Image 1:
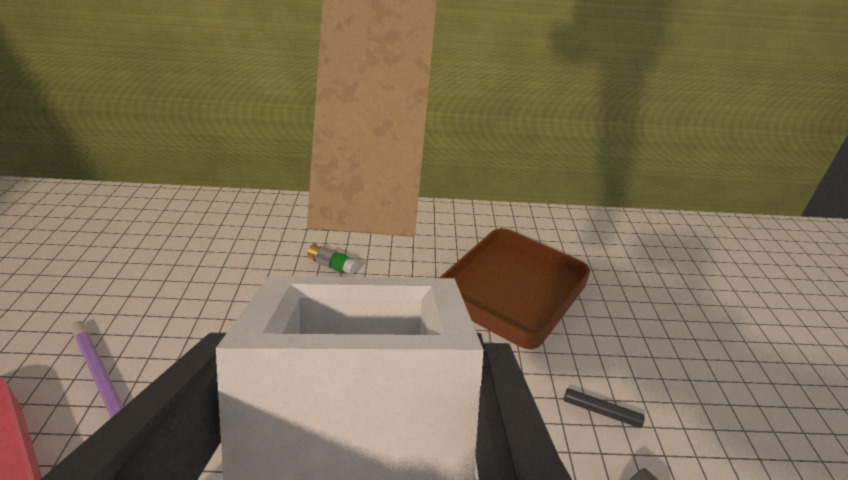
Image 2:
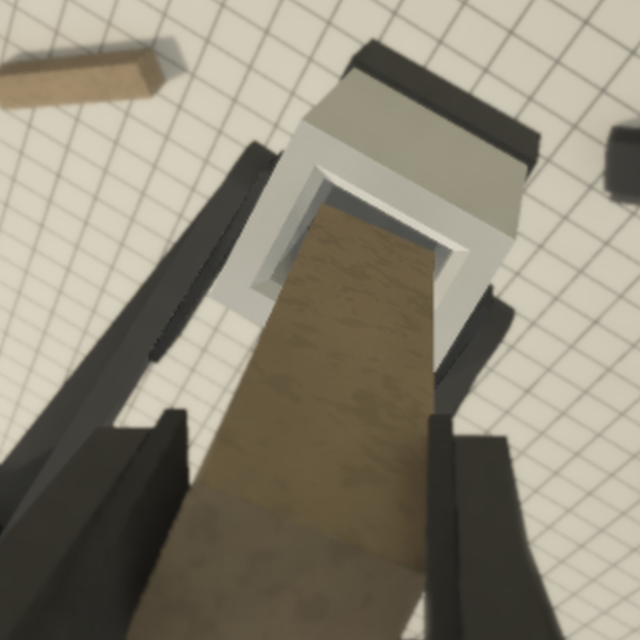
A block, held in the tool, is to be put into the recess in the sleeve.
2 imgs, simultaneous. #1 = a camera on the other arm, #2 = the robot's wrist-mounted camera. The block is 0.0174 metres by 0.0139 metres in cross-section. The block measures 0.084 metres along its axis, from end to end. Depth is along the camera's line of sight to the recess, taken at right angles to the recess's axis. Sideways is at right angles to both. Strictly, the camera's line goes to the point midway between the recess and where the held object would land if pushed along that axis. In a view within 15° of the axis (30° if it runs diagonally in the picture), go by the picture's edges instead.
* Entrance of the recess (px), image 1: (358, 306)
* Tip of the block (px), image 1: (360, 229)
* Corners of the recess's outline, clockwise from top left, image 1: (299, 287), (421, 289), (429, 329), (278, 328)
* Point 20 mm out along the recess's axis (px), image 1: (359, 189)
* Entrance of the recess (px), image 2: (358, 269)
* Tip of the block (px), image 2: (358, 270)
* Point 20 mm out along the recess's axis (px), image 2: (331, 320)
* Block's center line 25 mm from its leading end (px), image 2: (344, 327)
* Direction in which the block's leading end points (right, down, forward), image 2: [0.00, -0.23, 0.97]
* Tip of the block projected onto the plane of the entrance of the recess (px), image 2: (373, 241)
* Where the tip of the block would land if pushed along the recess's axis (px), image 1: (359, 296)
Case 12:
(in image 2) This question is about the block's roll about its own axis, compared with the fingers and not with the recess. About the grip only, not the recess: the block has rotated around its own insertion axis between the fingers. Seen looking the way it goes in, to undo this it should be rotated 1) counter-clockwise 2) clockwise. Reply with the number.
1
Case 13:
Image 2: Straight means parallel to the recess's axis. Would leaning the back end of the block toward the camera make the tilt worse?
Yes
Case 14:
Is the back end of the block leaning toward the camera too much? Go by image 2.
Yes
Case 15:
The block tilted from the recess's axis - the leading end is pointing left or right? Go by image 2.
Left
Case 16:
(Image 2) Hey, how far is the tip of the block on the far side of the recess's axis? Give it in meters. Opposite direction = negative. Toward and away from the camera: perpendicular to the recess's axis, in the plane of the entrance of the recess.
-0.0052
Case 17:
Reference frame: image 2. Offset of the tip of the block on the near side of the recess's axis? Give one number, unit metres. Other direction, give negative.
0.0052
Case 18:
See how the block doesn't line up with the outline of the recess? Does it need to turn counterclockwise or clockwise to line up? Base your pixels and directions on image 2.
clockwise
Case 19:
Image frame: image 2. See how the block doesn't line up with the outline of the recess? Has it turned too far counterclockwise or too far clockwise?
counterclockwise
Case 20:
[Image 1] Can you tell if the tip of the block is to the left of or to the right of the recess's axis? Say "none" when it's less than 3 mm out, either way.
none
